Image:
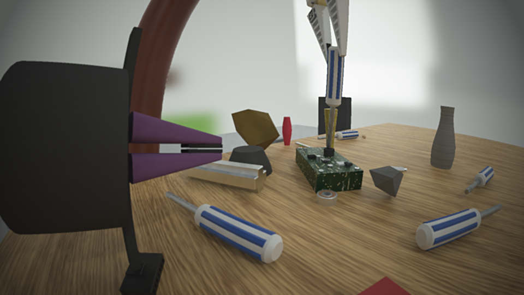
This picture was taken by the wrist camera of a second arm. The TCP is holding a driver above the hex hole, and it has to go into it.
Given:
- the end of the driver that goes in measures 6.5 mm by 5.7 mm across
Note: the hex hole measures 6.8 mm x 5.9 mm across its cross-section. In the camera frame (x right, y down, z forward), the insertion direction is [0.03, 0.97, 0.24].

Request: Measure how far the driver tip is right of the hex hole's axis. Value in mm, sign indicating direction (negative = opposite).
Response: -1
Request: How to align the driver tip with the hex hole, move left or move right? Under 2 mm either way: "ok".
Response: ok
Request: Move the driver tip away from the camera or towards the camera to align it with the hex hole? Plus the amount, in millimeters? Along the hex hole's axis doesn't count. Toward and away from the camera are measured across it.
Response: Hard to tell from this view: somewhere between 12 mm towards and 11 mm away. A closer look or another angle would help.
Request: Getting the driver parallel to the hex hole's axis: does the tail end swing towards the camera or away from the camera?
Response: away
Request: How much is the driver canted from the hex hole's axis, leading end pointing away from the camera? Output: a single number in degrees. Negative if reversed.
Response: +12
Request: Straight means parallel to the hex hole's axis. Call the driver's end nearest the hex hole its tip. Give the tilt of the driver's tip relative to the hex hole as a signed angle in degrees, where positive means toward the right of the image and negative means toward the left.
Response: -4°
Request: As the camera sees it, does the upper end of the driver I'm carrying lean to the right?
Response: Yes
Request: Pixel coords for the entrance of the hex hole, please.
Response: (329, 148)
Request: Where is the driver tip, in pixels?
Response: (328, 147)
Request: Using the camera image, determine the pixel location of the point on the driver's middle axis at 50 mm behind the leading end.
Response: (332, 109)
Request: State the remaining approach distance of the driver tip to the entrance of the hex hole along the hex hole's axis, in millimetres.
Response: 1 mm
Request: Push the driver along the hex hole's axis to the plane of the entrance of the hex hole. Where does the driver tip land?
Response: (328, 148)
